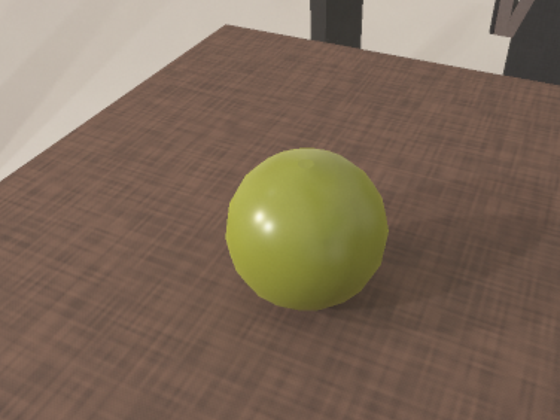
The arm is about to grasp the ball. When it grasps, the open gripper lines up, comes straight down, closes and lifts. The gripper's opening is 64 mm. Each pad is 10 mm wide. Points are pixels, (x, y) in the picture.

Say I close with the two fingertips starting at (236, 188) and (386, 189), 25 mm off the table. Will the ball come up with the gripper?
No
